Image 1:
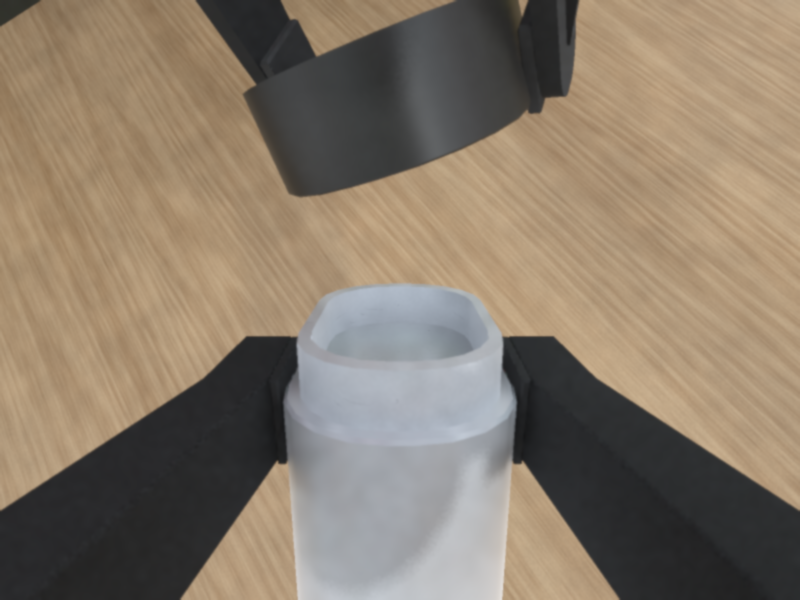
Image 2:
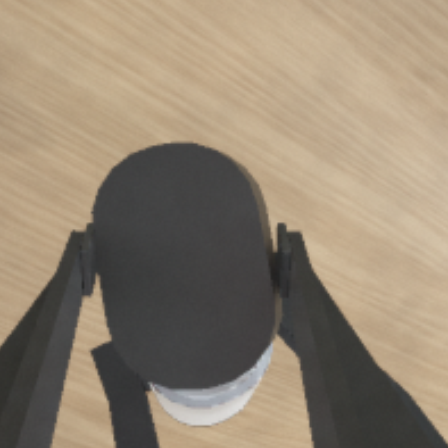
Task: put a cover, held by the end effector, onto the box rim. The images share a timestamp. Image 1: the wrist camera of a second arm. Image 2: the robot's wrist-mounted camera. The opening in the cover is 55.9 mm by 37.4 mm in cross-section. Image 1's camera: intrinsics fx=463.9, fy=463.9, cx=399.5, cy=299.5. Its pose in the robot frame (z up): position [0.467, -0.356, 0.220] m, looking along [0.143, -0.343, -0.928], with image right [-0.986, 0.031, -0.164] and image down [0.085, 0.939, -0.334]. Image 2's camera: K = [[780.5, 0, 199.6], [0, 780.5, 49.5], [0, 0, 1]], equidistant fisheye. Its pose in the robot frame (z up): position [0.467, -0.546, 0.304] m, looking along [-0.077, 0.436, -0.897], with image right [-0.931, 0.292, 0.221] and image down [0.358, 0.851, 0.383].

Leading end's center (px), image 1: (419, 133)
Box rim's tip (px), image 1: (399, 314)
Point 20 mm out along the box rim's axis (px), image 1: (399, 213)
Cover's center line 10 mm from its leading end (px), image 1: (401, 76)
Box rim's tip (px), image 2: (188, 306)
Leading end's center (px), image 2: (195, 263)
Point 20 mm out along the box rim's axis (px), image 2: (187, 291)
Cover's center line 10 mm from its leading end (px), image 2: (186, 265)
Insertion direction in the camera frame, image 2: [0.00, 0.52, 0.85]
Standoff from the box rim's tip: 34.6 mm
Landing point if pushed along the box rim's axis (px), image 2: (196, 294)
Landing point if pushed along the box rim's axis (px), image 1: (417, 311)

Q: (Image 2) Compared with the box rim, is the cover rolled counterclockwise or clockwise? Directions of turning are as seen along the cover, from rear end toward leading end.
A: Clockwise

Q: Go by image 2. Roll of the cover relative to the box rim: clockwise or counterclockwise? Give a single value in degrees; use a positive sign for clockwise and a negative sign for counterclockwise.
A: 19

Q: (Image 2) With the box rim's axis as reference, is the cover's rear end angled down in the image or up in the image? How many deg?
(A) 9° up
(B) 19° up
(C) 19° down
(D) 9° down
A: C

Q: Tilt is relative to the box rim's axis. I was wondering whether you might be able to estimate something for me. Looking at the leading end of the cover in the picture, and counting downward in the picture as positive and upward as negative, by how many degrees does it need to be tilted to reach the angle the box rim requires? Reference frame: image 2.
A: +19°

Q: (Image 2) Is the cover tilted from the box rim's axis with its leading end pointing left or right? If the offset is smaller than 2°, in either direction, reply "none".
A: Right

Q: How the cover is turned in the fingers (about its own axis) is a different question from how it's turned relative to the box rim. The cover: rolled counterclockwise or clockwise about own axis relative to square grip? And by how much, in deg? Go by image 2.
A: 10° counterclockwise

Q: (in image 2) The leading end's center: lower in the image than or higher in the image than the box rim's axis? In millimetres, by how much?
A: 3.8 mm higher

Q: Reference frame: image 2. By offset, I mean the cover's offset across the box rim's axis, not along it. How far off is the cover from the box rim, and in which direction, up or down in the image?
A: 3.8 mm up

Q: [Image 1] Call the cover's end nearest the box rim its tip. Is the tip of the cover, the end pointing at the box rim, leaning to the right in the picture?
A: Yes
